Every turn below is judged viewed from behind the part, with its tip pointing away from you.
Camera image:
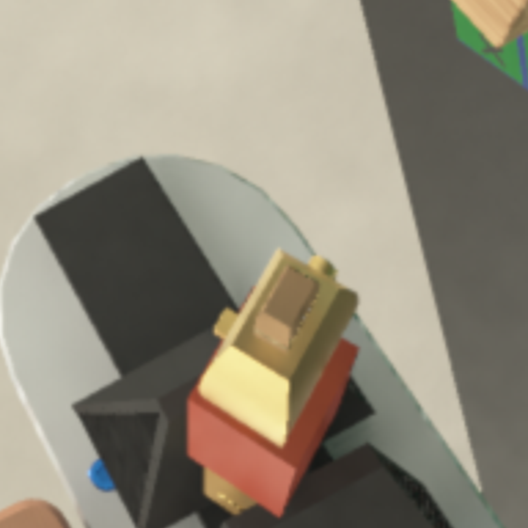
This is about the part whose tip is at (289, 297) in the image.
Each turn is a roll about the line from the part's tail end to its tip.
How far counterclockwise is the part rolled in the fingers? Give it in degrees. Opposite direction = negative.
-29
